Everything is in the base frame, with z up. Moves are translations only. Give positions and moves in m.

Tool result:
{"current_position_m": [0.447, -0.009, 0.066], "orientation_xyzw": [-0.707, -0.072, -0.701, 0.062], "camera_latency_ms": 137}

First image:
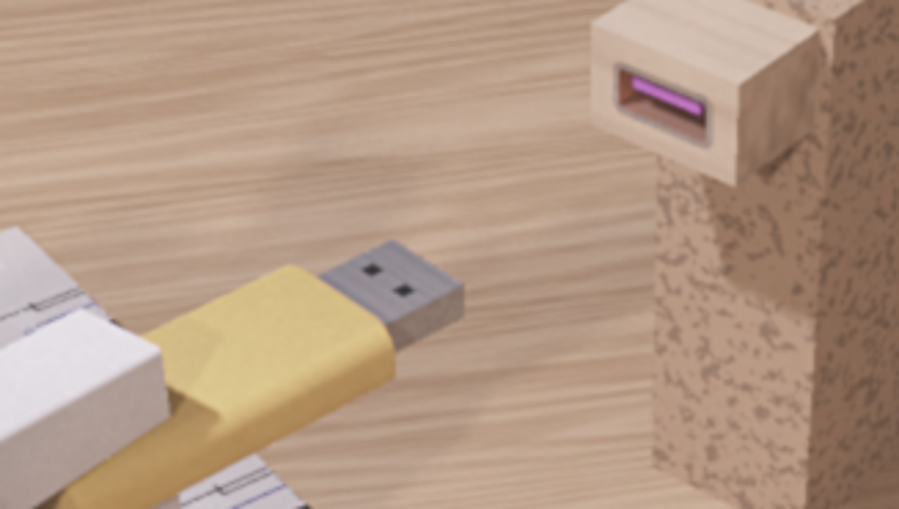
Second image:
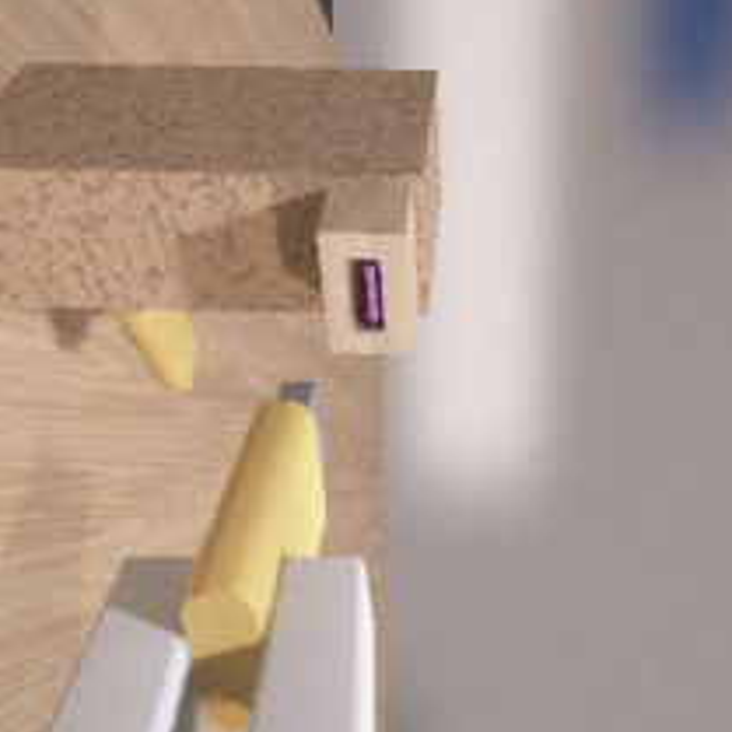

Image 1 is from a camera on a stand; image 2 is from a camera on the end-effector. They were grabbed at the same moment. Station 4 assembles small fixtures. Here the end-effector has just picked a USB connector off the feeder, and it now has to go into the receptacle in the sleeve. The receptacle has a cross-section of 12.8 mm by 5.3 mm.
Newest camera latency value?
137 ms
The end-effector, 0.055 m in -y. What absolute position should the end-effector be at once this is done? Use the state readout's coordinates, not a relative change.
[0.447, -0.064, 0.066]
